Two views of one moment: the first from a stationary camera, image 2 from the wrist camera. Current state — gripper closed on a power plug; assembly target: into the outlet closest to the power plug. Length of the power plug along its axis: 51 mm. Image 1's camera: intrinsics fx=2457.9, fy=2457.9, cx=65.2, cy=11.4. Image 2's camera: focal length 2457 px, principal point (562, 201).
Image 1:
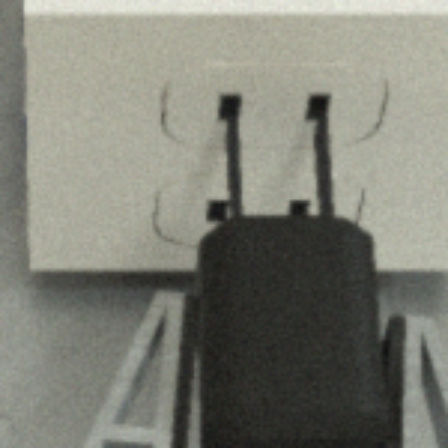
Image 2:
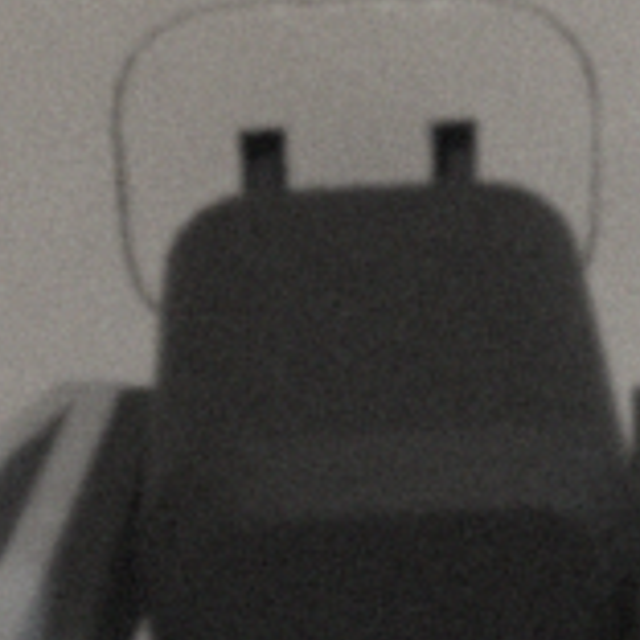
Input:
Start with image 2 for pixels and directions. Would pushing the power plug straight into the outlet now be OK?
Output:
Yes. It's lined up and straight, so push it straight in.

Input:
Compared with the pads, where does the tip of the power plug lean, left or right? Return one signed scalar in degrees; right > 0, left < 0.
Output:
-6.3
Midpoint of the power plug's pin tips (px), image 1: (276, 124)
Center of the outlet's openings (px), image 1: (273, 107)
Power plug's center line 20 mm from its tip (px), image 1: (283, 251)
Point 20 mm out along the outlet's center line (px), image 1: (280, 232)
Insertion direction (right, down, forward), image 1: [0.00, -0.85, 0.52]
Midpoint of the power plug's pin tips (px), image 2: (364, 195)
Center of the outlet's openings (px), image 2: (360, 178)
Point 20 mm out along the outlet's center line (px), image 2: (370, 320)
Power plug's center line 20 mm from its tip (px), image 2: (375, 342)
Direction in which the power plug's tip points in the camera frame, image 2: [-0.11, -0.44, 0.89]
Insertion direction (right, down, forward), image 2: [-0.11, -0.43, 0.89]
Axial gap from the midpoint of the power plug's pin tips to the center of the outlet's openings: 3 mm
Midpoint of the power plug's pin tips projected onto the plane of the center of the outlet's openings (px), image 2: (362, 176)
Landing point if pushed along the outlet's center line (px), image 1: (275, 106)
